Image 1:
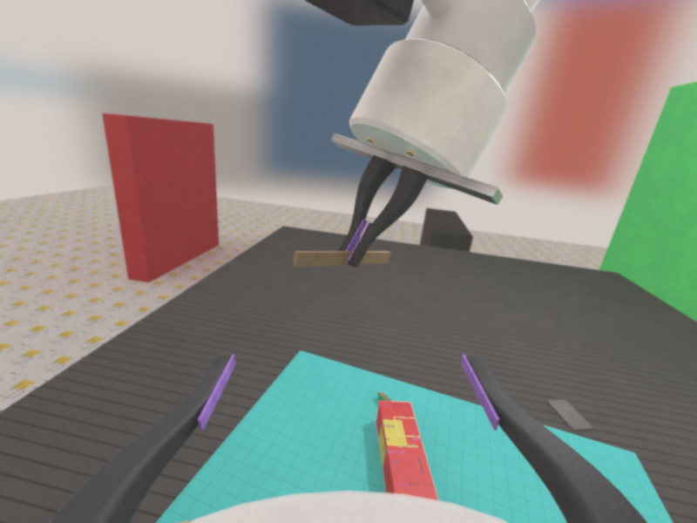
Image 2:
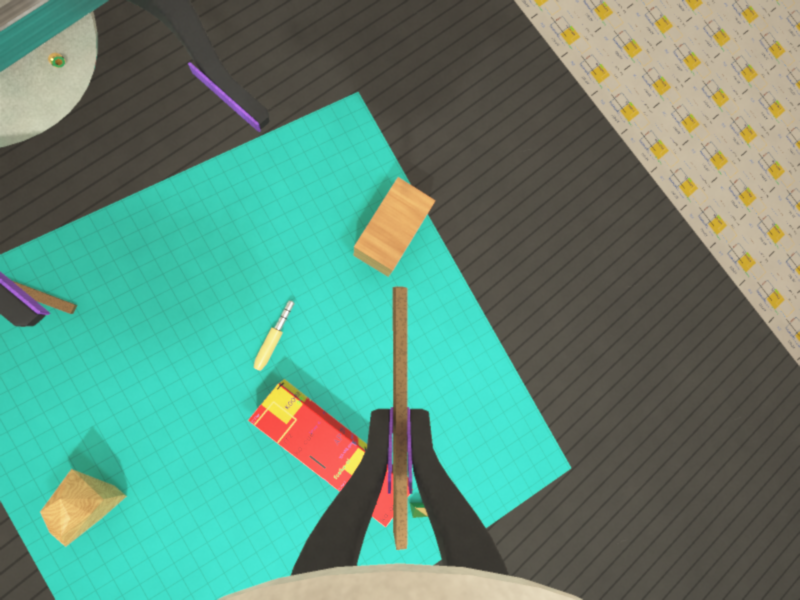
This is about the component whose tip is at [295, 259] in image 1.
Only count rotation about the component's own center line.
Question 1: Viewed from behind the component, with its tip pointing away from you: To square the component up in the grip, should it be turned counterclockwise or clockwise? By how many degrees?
Counterclockwise, 8 degrees

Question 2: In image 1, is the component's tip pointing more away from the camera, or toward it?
Toward
